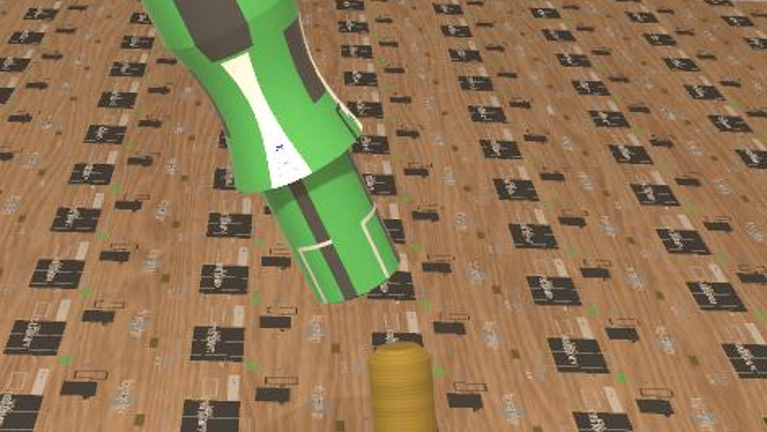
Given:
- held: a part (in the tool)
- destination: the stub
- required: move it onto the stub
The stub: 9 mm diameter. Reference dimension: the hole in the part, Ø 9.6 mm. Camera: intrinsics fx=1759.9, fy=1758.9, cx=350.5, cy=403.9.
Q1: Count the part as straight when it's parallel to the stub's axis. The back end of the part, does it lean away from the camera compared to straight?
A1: No
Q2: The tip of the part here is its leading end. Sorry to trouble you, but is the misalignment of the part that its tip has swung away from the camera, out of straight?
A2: Yes
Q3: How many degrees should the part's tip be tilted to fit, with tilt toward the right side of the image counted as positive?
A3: -19°
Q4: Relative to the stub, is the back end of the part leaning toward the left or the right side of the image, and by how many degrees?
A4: Toward the left side, 19 degrees
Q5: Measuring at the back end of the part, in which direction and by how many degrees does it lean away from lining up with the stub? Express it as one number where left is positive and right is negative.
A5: +19°
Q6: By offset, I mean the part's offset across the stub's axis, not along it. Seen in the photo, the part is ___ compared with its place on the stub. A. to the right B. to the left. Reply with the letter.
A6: B
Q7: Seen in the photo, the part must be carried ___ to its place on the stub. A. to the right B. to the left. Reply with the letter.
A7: A
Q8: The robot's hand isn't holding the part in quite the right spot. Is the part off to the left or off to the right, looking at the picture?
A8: It's off to the left.
